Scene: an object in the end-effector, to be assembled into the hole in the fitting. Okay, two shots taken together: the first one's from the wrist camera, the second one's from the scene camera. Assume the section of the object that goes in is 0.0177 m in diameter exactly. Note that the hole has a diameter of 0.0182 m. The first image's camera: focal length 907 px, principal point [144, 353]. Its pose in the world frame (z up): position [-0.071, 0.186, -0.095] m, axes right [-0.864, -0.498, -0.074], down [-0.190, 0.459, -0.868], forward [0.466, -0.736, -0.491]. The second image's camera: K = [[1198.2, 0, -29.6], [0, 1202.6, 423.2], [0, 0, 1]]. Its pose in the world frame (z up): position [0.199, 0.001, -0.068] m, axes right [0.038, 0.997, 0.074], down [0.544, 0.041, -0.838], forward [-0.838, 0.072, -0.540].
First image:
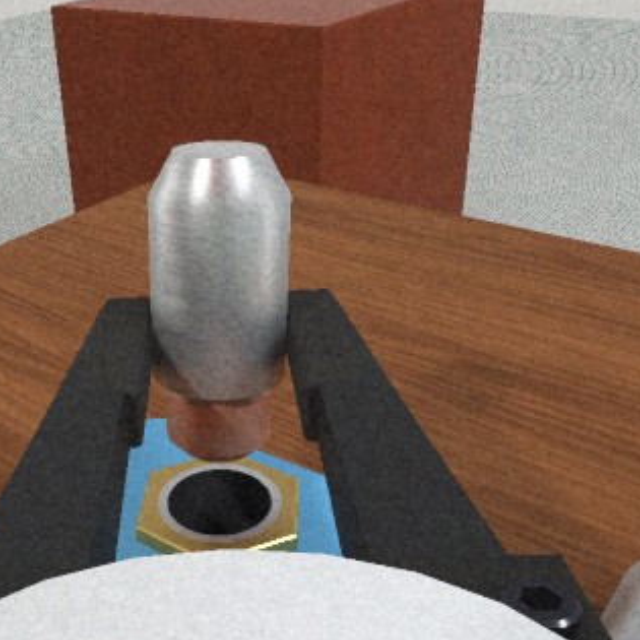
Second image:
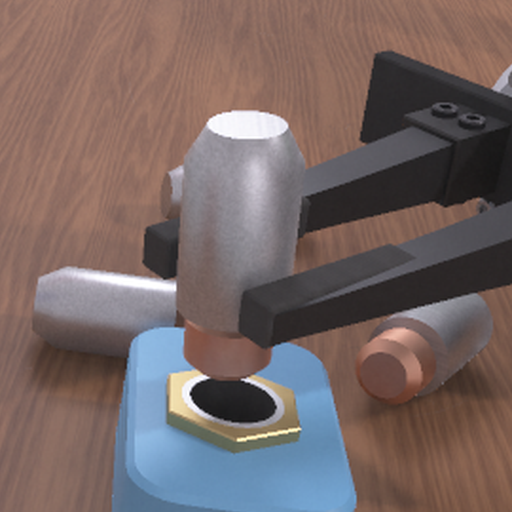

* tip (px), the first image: [218, 444]
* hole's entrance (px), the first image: [219, 500]
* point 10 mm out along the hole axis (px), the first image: [217, 454]
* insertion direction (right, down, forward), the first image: [0.07, 0.87, 0.49]
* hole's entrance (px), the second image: [232, 399]
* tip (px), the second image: [226, 365]
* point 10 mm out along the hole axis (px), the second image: [242, 358]
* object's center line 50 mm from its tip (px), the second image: [247, 128]
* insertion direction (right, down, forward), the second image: [-0.07, 0.84, 0.54]
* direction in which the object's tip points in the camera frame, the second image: [0.04, 0.83, 0.56]
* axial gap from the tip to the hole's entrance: 9.2 mm
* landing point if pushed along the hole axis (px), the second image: [217, 403]
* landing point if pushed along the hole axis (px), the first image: [220, 486]
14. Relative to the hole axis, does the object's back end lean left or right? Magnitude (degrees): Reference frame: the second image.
left, 6°
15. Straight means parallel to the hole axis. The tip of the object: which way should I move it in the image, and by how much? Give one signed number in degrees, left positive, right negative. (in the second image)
6°
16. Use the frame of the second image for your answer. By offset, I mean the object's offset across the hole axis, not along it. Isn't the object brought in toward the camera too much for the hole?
Yes
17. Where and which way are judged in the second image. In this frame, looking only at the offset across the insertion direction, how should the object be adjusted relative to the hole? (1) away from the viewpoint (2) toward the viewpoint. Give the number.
1
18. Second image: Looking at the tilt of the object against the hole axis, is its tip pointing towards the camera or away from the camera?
away
